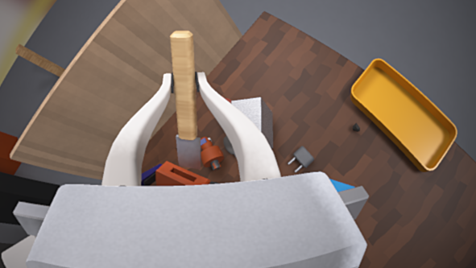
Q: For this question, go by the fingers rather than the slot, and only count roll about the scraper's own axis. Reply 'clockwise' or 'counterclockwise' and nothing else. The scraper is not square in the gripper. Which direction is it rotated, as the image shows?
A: clockwise
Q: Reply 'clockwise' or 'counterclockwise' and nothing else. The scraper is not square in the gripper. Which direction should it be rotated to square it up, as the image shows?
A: counterclockwise
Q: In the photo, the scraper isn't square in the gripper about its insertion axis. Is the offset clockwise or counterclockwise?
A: Clockwise
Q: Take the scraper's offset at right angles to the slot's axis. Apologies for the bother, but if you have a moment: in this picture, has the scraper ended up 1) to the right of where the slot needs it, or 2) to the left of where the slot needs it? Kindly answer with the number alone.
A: 1
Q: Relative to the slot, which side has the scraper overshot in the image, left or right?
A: Right
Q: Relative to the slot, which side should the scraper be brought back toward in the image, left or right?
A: Left
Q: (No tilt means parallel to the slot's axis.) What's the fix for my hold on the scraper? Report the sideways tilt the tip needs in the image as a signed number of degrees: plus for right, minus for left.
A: -6°
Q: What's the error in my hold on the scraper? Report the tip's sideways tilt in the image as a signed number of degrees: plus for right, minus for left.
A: 6°
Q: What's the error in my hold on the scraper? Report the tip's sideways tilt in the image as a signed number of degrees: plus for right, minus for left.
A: 6°
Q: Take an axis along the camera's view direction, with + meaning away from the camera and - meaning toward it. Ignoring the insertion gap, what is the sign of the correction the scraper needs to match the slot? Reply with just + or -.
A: -
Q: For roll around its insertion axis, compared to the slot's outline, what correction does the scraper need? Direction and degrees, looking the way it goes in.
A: Clockwise 14°
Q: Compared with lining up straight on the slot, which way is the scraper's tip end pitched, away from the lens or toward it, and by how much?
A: Away from the lens, 3°
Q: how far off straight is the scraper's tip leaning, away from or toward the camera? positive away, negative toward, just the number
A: +3°
